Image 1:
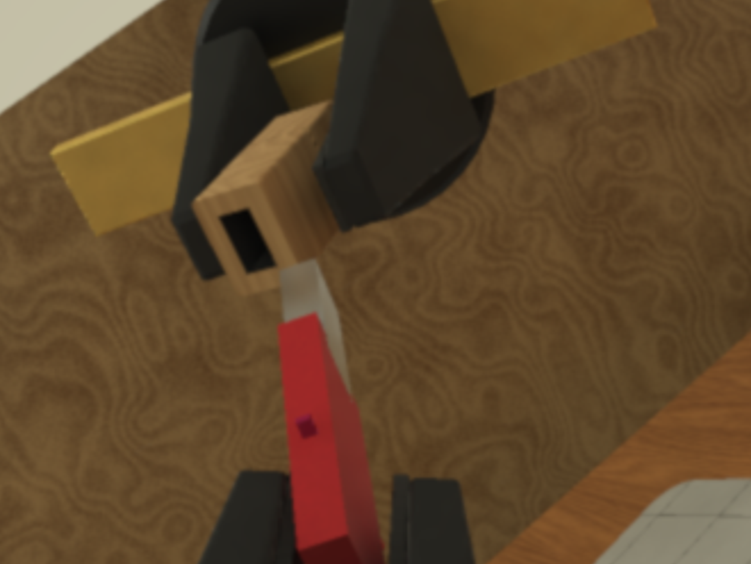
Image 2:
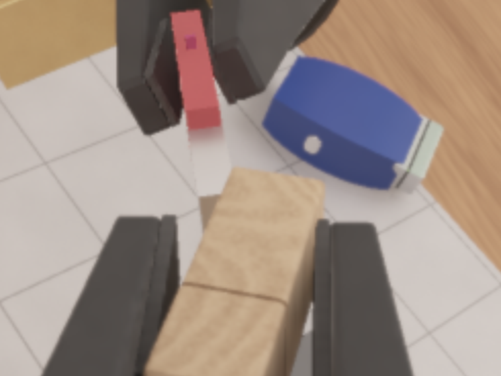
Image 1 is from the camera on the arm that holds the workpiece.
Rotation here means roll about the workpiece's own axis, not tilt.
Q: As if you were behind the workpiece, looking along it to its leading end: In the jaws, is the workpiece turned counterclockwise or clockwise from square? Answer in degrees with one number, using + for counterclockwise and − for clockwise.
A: +19
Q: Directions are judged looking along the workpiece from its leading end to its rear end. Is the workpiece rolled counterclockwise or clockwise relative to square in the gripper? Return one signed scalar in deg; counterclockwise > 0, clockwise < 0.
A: -19
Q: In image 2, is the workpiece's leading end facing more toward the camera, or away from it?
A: toward
